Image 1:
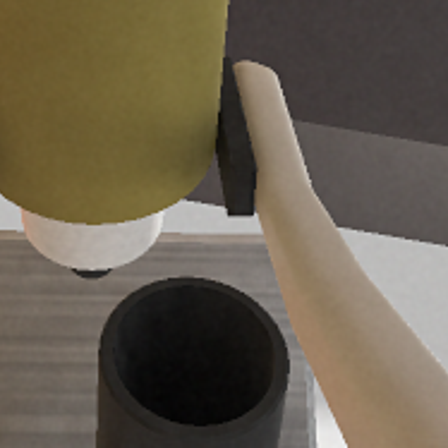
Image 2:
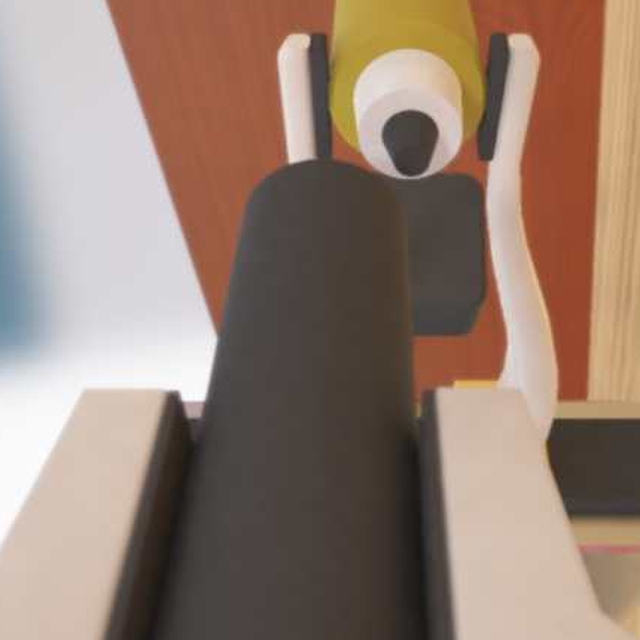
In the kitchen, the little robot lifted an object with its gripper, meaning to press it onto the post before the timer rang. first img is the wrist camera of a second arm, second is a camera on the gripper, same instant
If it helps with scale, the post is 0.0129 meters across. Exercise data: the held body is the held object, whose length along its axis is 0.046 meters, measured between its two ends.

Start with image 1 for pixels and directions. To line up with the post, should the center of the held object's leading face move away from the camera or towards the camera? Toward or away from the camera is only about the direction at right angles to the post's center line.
away

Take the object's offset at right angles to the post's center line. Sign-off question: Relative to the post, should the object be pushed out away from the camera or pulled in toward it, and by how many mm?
Out away from the camera, 2 mm

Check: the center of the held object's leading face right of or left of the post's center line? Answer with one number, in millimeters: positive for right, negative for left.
+9

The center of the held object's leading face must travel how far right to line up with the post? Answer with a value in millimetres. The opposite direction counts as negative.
-9

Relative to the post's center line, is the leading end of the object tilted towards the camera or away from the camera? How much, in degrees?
0°

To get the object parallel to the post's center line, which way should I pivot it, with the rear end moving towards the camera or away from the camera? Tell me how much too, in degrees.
0°

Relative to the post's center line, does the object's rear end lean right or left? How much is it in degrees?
0°

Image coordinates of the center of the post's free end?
(91, 260)

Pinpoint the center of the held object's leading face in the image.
(194, 351)

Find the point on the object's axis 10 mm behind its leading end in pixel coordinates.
(187, 425)

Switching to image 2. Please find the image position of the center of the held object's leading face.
(324, 226)

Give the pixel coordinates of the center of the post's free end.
(412, 161)

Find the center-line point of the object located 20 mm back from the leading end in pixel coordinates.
(313, 375)

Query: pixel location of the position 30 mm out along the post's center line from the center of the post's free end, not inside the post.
(426, 373)

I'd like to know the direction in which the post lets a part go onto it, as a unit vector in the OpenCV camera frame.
[0.00, -0.65, 0.76]

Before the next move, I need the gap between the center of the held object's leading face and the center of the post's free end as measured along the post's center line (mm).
8

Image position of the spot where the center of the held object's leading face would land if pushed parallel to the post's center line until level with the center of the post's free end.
(328, 183)

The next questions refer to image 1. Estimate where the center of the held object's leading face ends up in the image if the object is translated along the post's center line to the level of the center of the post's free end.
(199, 288)

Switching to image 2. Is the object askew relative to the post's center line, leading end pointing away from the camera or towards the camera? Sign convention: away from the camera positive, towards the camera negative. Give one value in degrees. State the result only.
0
